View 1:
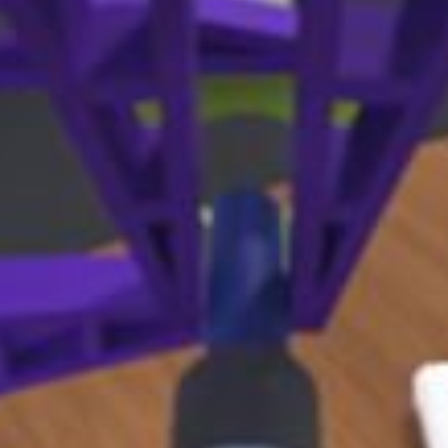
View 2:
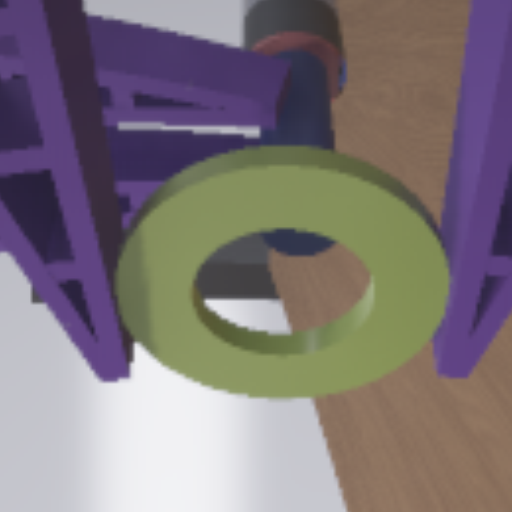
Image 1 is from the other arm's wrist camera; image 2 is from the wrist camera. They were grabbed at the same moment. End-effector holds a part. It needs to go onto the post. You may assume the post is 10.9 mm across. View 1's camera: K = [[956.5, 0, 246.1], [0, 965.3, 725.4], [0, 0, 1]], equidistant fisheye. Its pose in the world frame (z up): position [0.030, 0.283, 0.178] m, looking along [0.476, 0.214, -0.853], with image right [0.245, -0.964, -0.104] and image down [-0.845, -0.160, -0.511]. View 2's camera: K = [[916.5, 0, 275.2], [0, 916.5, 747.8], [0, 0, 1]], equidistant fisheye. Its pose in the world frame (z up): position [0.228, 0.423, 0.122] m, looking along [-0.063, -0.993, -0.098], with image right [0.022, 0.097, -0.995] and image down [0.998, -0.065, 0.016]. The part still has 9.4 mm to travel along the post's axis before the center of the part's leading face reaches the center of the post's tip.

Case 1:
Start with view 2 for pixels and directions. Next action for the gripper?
It's lined up and straight, so guide it straight on.
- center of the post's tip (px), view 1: (246, 218)
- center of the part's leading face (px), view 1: (246, 174)
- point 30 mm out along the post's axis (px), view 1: (246, 133)
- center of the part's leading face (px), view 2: (282, 273)
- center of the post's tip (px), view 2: (301, 227)
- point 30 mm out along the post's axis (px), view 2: (309, 395)
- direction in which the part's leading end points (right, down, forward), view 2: [-0.01, -0.95, 0.31]
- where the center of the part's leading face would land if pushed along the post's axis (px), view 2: (281, 227)
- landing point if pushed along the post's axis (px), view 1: (246, 203)

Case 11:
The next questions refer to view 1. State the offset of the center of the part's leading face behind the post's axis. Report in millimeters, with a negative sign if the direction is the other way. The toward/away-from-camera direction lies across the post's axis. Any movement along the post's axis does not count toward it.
-2.6

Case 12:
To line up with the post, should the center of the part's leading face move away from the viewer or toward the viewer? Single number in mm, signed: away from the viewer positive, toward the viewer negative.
2.6
